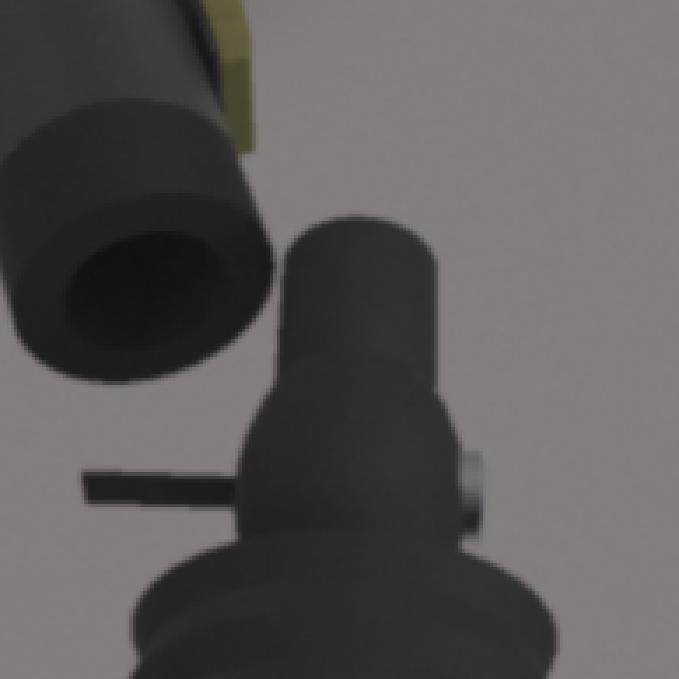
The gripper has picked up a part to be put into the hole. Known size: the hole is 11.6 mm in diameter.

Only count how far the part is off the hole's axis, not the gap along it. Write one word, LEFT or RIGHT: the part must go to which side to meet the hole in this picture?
LEFT

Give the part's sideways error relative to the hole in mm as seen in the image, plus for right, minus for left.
+14.7 mm

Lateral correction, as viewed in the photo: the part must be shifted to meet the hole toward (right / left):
Left

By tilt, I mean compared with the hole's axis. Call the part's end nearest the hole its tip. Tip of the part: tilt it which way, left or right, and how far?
19° to the left

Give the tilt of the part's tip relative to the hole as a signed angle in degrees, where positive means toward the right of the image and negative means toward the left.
+19°

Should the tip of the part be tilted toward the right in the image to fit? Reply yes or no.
no
